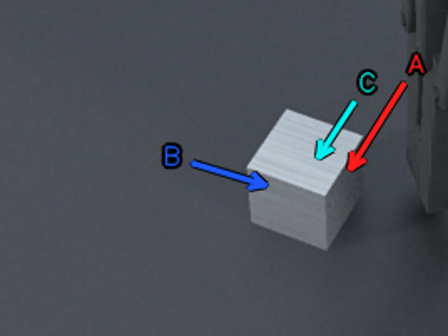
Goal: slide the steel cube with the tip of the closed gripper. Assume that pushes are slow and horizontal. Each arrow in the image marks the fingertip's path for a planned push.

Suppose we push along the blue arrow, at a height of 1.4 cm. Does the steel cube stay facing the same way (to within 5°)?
No.
